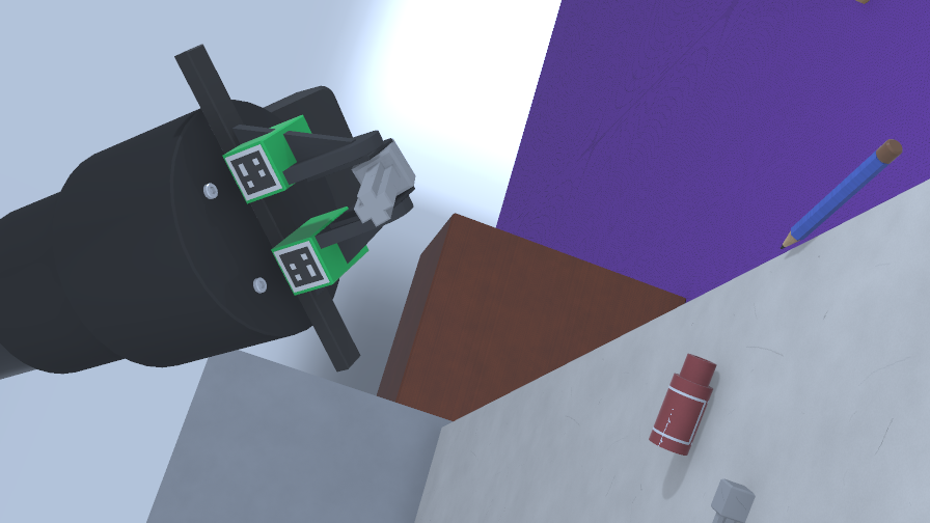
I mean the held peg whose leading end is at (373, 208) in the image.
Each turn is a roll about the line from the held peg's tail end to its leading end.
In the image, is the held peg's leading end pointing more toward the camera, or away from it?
Toward
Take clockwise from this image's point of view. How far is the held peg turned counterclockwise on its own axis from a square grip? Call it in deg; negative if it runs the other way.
6.3
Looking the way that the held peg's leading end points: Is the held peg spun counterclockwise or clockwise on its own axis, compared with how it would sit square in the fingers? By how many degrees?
Clockwise, 6.3°
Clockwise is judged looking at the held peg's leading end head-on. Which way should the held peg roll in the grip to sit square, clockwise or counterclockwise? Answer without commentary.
Clockwise
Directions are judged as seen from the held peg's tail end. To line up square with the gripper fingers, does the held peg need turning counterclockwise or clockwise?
Counterclockwise
